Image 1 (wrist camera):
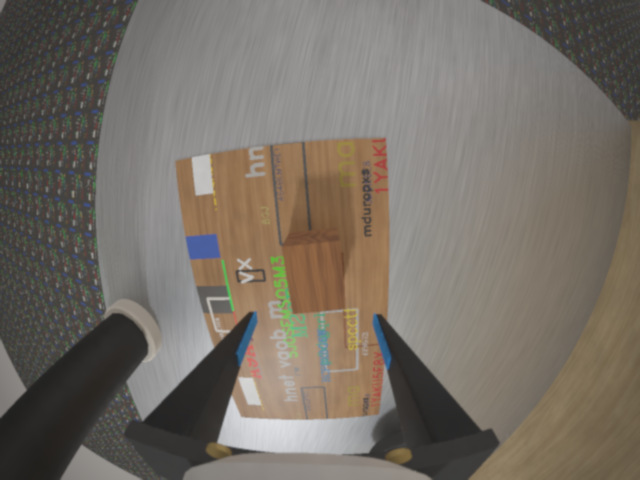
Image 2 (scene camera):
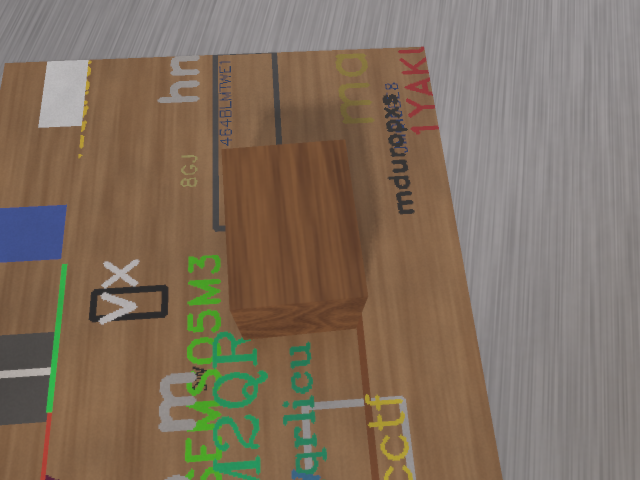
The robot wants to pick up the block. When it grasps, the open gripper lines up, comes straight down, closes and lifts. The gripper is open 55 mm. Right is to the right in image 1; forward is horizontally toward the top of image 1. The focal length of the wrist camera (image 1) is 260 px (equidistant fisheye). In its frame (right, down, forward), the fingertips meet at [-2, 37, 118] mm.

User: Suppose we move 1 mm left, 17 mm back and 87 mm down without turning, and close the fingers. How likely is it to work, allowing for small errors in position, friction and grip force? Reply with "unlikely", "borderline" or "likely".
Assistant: borderline

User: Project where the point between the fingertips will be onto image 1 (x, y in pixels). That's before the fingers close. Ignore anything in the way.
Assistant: [315, 278]

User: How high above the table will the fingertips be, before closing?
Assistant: 45 mm

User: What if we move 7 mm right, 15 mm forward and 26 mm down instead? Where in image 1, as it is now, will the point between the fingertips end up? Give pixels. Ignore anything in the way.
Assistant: [328, 268]

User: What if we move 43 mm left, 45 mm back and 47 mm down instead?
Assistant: [257, 334]

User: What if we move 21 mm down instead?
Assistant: [315, 297]

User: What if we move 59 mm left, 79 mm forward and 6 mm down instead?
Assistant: [186, 151]

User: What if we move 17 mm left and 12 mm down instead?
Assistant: [281, 305]

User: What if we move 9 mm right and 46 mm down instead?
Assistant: [330, 279]

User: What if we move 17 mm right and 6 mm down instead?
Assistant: [349, 312]

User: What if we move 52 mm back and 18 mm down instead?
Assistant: [316, 371]
